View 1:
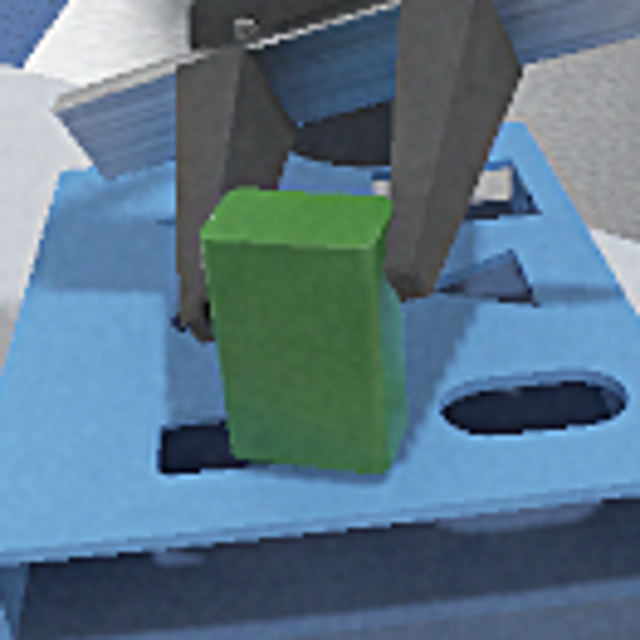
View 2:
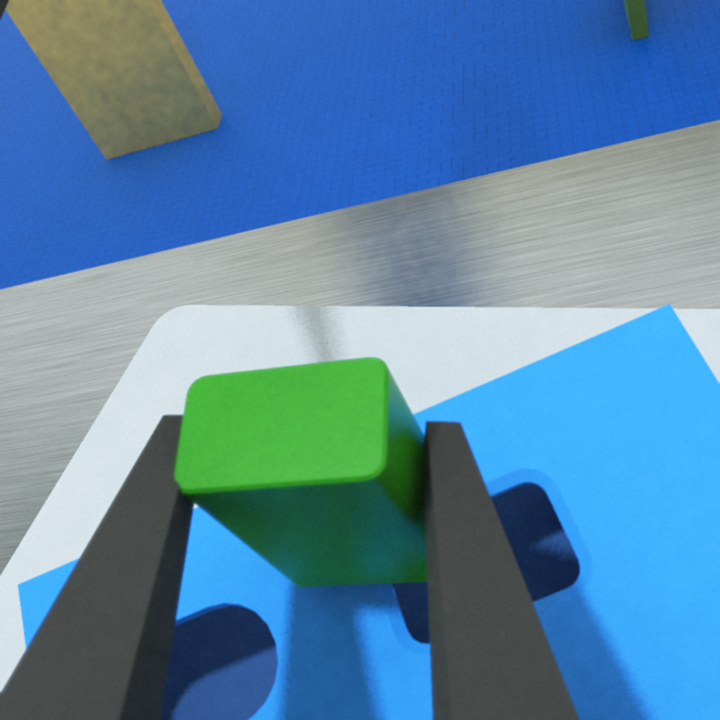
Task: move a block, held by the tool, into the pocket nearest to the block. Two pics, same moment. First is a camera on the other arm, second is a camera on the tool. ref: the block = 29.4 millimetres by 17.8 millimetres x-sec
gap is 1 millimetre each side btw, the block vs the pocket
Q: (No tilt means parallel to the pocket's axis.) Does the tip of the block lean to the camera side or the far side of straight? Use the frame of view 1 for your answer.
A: It leans to the far side, by 4°.
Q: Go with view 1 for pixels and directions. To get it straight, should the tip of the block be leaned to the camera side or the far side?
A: Lean it 4° to the camera side.
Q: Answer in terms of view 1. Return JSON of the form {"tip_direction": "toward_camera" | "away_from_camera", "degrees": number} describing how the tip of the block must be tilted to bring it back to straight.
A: {"tip_direction": "toward_camera", "degrees": 4}
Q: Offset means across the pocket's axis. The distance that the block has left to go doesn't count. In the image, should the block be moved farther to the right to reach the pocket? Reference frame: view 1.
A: No
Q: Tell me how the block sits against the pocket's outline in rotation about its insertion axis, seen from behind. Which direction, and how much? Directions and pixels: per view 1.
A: Clockwise, 20 degrees
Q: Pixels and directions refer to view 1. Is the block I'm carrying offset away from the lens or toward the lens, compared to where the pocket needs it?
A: It's offset toward the lens.
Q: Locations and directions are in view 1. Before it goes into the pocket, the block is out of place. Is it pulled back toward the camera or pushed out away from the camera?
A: Pulled back
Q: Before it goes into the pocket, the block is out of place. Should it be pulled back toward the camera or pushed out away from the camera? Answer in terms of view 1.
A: Pushed out
